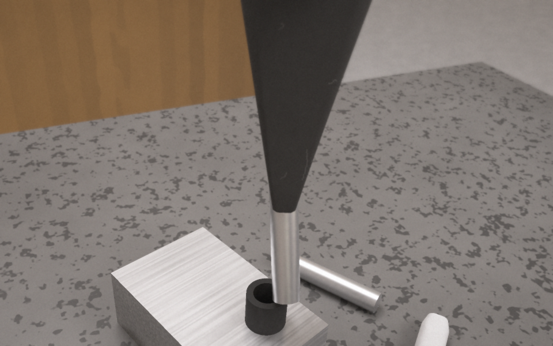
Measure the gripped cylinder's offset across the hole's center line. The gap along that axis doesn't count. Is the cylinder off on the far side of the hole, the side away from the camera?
No
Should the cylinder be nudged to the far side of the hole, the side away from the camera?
Yes
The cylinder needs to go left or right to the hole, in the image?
Left
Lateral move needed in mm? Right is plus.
-7 mm
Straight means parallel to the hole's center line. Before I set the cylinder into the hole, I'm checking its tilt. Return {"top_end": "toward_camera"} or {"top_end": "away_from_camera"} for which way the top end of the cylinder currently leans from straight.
{"top_end": "away_from_camera"}
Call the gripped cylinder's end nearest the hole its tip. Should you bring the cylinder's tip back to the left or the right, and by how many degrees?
The left, 7°
